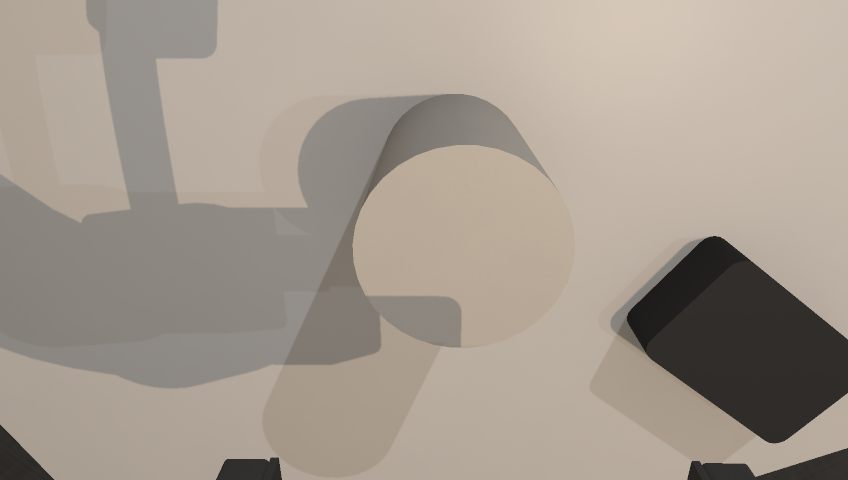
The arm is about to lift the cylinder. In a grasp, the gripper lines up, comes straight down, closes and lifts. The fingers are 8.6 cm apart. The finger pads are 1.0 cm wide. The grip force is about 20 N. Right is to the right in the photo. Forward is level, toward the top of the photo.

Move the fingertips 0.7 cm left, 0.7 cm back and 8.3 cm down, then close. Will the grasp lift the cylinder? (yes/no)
no

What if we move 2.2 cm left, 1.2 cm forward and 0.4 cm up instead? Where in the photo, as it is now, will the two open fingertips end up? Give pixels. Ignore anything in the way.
(160, 442) and (593, 445)

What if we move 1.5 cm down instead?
(298, 423) and (659, 426)

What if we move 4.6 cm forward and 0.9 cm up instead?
(240, 308) and (761, 310)

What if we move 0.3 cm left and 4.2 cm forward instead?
(240, 299) and (709, 301)

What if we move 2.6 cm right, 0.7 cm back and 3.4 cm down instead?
(409, 397) and (725, 399)
